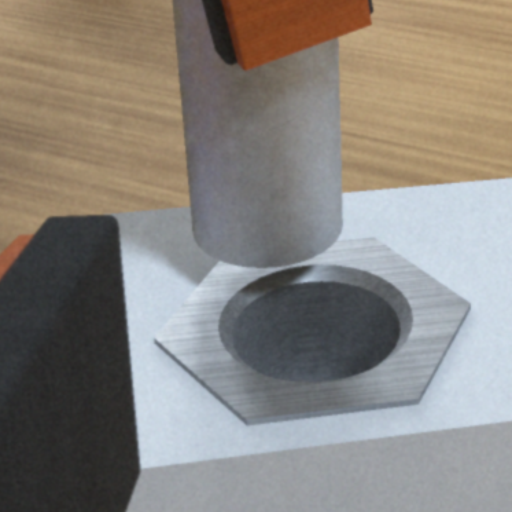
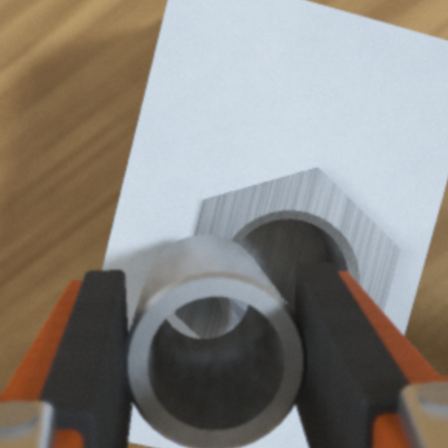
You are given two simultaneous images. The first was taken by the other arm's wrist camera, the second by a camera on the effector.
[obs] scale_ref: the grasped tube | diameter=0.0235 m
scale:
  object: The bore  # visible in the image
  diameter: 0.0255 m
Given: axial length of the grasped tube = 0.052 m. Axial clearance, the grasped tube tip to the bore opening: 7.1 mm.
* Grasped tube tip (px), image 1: x=268, y=225
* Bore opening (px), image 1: x=316, y=319
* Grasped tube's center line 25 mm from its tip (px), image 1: x=260, y=85
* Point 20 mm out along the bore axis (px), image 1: x=312, y=208
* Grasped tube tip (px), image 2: x=204, y=294
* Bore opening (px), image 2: x=288, y=281
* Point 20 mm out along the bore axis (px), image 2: x=304, y=298
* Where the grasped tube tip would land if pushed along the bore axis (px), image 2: x=203, y=288
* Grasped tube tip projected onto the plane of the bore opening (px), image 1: x=270, y=262
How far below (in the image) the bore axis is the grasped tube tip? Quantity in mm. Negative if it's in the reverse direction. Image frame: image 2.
1.2
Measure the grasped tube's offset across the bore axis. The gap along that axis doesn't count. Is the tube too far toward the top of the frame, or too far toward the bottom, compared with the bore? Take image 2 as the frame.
Too far toward the bottom
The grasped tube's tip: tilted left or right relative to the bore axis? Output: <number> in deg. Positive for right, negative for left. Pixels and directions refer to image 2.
0
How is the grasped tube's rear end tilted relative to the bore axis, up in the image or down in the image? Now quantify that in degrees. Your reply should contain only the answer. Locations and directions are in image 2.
0°
